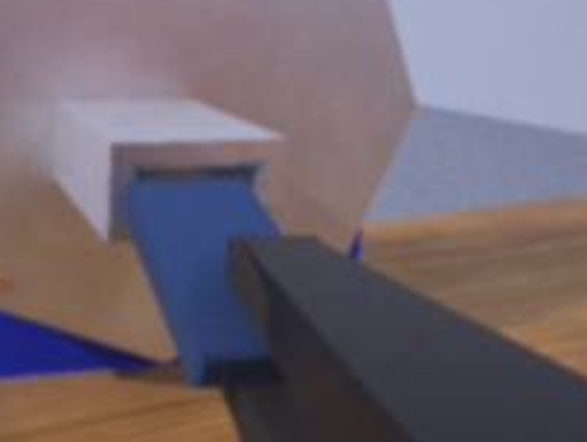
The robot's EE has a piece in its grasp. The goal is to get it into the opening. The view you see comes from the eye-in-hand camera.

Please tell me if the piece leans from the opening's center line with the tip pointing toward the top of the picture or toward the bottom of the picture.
Up
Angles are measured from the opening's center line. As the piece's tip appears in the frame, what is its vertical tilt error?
Tip tilted up
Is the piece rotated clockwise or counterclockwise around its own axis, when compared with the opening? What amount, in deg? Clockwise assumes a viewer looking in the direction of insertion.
0 deg
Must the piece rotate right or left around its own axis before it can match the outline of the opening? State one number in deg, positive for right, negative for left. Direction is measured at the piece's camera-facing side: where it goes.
0
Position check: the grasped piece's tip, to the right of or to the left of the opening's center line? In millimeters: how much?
Left, 4.3 mm
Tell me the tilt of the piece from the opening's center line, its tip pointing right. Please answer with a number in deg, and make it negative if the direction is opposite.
1
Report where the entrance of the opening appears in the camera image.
(198,190)
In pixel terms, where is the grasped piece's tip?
(181,192)
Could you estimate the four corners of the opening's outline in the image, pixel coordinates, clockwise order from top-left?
(137,170), (259,166), (257,208), (136,214)
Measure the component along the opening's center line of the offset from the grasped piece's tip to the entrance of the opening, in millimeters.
1.4 mm
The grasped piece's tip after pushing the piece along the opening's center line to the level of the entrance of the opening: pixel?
(178,190)
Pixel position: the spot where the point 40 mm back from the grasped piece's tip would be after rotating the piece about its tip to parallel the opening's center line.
(280,265)
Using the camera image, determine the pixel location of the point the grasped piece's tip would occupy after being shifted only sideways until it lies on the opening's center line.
(201,192)
